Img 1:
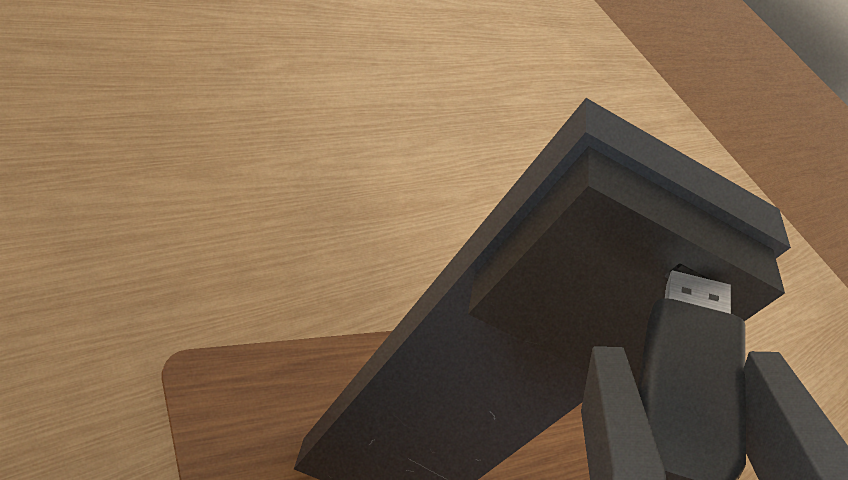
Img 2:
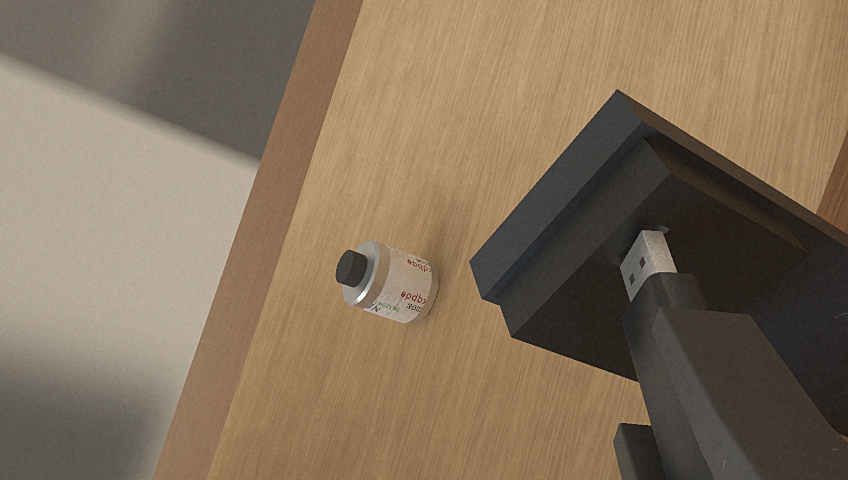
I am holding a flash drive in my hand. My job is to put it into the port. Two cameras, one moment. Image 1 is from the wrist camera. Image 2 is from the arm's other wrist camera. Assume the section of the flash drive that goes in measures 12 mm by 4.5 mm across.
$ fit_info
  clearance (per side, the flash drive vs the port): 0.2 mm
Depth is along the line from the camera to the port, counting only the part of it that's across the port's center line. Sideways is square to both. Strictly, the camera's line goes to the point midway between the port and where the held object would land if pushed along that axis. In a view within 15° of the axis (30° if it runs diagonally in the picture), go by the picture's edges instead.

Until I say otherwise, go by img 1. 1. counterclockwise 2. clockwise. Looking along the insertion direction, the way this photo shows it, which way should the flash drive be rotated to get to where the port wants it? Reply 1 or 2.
2
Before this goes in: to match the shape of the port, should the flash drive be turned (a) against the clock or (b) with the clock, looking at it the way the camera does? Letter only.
b
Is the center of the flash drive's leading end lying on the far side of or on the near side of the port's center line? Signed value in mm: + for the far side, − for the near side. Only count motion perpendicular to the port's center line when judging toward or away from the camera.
-0.5
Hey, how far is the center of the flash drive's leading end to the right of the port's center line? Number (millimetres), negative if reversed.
0.5
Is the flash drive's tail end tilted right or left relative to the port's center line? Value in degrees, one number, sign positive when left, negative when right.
8
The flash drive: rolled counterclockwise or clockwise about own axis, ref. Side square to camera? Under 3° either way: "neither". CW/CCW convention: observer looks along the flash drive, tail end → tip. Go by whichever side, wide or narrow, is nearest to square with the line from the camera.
Clockwise
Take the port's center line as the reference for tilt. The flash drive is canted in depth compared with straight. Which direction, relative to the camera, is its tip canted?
Away from the camera
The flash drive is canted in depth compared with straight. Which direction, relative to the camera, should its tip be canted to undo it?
Toward the camera
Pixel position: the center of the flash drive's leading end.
x=698, y=284
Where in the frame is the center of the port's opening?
x=695, y=282
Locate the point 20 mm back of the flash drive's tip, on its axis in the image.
x=693, y=351
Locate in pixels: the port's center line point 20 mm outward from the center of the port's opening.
x=706, y=357
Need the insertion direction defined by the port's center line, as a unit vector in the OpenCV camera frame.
[0.17, -0.67, 0.72]
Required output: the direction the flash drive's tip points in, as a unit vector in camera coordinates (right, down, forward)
[0.33, -0.57, 0.75]
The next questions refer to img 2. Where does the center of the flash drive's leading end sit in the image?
x=640, y=249
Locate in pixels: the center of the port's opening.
x=640, y=246
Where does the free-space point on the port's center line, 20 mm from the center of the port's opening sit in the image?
x=683, y=316
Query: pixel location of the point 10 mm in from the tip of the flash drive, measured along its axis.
x=653, y=289
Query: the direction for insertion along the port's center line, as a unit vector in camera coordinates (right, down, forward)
[-0.17, -0.64, 0.75]
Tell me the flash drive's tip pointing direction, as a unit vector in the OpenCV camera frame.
[-0.06, -0.76, 0.64]
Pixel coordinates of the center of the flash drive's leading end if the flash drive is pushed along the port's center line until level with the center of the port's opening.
x=637, y=245
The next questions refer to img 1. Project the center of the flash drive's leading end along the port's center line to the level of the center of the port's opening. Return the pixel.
x=697, y=280
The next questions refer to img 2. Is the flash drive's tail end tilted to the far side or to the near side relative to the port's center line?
Far side
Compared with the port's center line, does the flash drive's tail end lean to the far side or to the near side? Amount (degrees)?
4° to the far side
